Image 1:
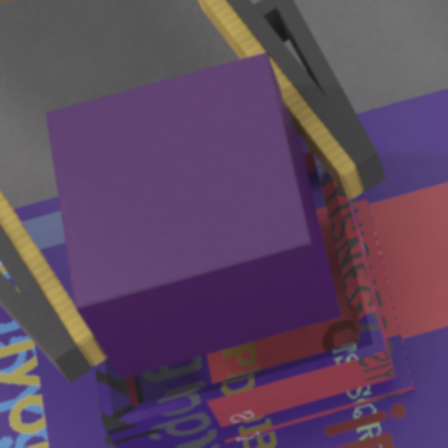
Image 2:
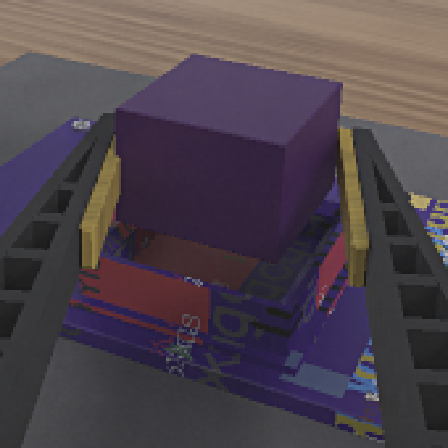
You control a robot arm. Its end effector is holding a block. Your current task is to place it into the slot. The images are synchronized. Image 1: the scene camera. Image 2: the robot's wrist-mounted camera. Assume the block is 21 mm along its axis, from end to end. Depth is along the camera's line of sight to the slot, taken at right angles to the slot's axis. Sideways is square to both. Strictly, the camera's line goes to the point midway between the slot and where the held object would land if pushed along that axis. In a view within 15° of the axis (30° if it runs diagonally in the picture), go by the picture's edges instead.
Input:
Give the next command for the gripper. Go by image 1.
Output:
It's lined up and straight, so push it straight in.
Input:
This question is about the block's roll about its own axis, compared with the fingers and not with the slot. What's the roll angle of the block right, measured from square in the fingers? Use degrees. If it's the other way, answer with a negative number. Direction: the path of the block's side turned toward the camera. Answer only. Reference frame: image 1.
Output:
-20
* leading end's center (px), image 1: (213, 252)
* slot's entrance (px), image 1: (221, 267)
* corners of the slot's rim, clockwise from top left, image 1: (94, 203), (309, 143), (355, 335), (126, 400)
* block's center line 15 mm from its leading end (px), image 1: (185, 198)
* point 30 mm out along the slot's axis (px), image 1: (165, 156)
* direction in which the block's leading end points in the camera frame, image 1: [0.10, 0.53, 0.84]
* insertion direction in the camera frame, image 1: [0.10, 0.54, 0.84]
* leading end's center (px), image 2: (228, 203)
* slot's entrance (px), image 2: (226, 226)
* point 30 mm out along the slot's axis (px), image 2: (234, 69)
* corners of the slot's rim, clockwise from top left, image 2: (106, 246), (185, 171), (337, 208), (278, 294)
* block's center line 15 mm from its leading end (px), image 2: (232, 126)
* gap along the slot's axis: 4.6 mm
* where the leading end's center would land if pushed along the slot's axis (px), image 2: (227, 226)
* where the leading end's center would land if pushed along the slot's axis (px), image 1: (220, 268)
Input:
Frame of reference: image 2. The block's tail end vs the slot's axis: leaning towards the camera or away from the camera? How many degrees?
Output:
0°
